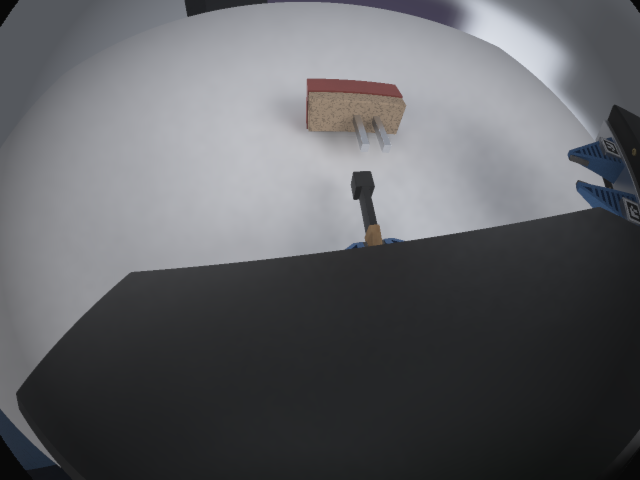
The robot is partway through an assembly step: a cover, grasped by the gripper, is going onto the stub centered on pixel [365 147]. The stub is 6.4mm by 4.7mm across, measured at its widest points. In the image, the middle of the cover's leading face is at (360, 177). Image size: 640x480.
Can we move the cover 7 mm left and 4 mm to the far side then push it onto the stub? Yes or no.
No. That move goes the wrong way. Turn the cover 2° clockwise, as seen from its tail end. Shift the cover 7 mm right and 4 mm to the far side. Then push it straight on.
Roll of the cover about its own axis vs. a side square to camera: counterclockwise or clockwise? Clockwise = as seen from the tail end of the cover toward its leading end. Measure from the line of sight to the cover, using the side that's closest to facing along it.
Clockwise
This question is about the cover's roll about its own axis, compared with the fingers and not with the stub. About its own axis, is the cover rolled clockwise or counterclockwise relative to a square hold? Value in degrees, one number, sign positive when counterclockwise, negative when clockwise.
-9
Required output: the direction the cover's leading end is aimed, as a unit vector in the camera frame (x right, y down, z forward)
[-0.08, -0.88, 0.46]
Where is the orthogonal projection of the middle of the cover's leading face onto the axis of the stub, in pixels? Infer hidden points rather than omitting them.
(373, 179)
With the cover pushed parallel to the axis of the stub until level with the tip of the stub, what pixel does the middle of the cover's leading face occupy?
(353, 145)
